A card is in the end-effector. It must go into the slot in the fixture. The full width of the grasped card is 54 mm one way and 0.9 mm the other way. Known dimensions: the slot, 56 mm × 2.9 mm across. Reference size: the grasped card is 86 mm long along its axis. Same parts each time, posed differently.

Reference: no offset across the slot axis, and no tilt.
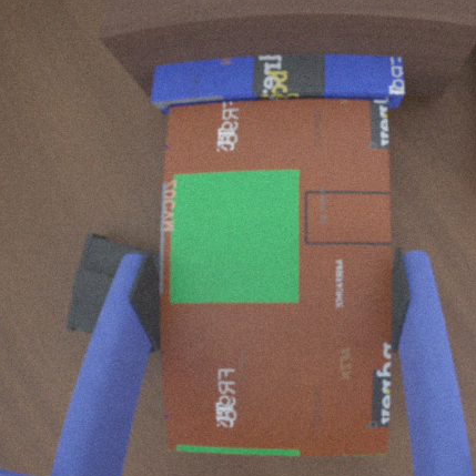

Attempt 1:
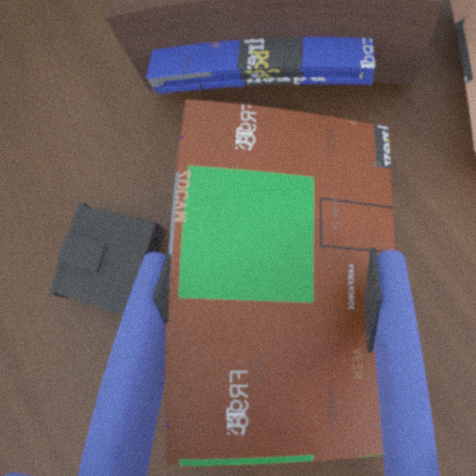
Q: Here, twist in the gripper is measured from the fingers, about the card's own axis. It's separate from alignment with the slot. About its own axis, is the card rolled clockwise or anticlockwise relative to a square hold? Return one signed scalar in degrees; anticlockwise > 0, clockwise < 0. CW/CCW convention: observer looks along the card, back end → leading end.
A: -17.3
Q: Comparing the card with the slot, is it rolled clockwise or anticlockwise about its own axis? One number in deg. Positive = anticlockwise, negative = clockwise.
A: -17.3
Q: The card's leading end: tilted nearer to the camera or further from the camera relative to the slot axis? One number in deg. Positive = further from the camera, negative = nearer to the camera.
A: 0.0
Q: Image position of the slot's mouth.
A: [258, 76]
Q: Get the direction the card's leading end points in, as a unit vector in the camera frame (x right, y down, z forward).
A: [0.00, -0.99, 0.10]

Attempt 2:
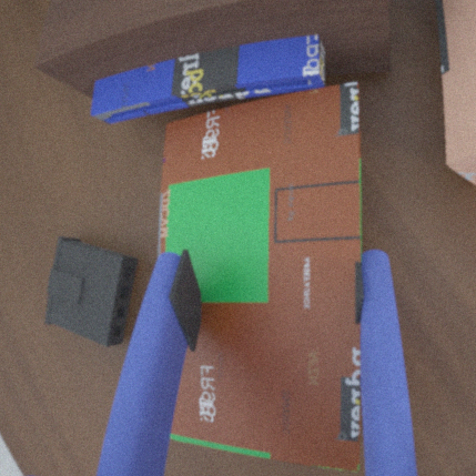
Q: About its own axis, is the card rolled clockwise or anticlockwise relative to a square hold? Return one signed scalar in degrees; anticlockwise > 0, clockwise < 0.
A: 20.7
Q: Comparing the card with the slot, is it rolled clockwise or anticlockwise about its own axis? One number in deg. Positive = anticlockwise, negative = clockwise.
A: 10.5
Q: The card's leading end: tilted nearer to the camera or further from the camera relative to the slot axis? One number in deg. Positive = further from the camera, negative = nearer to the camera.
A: 2.2
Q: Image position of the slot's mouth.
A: [197, 98]
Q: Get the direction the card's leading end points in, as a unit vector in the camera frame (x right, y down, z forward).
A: [0.00, -1.00, -0.02]

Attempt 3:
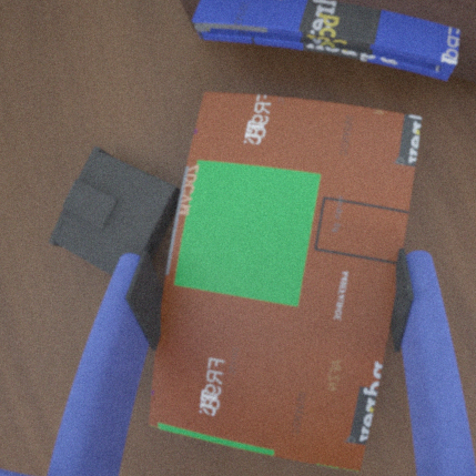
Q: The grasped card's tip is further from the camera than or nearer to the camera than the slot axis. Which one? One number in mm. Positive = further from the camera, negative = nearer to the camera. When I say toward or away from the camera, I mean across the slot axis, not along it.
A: 9
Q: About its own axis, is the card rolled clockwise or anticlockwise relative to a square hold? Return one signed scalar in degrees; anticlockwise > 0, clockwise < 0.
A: 3.9
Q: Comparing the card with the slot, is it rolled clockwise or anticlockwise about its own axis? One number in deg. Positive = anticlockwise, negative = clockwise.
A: 3.6
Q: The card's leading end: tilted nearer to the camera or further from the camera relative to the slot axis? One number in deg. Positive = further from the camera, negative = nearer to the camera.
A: -1.6
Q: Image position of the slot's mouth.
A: [321, 44]
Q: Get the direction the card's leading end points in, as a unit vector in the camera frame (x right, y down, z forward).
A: [0.17, -0.98, -0.06]

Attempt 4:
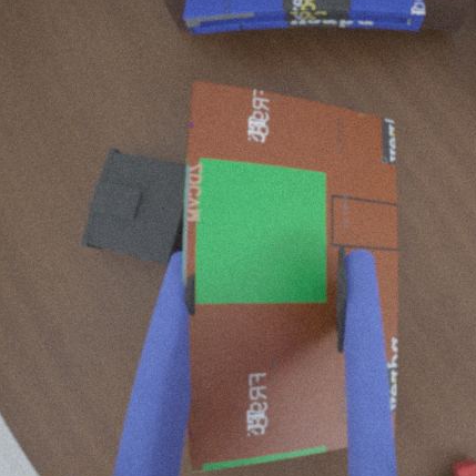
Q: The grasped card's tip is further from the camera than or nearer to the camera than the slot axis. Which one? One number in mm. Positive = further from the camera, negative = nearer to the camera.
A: 3
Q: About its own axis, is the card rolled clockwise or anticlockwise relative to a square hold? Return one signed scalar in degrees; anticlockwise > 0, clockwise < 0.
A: -27.5
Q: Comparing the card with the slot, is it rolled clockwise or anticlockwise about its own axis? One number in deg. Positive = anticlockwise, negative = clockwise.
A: -27.8
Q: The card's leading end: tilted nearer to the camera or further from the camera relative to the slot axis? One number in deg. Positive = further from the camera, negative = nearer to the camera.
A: 0.0
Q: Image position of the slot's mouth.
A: [303, 18]
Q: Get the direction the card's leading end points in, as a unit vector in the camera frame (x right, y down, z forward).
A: [0.00, -1.00, -0.03]

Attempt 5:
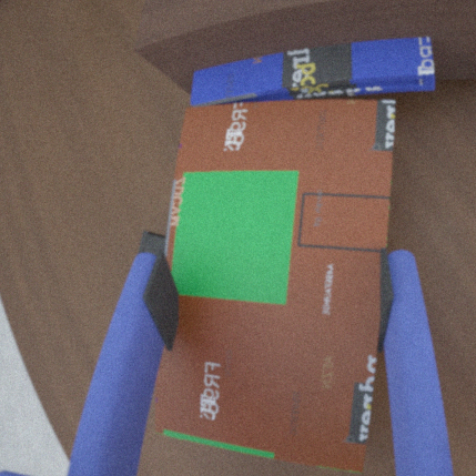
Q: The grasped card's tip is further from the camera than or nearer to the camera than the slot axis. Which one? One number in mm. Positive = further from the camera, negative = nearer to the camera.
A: 0
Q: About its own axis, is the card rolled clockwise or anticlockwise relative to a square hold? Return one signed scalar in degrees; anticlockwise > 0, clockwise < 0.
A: 11.8
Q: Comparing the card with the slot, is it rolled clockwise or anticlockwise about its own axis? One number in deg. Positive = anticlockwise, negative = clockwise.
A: -3.4
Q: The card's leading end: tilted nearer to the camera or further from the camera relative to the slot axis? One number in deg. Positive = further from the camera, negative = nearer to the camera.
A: -1.7
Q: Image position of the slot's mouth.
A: [307, 92]
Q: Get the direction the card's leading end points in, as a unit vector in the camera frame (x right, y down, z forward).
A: [0.09, -1.00, -0.03]
